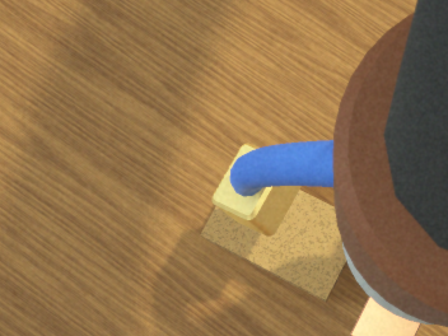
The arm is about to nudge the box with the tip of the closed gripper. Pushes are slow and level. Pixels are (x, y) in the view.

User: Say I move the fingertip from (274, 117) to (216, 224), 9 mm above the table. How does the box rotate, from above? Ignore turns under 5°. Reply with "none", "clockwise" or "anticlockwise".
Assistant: anticlockwise
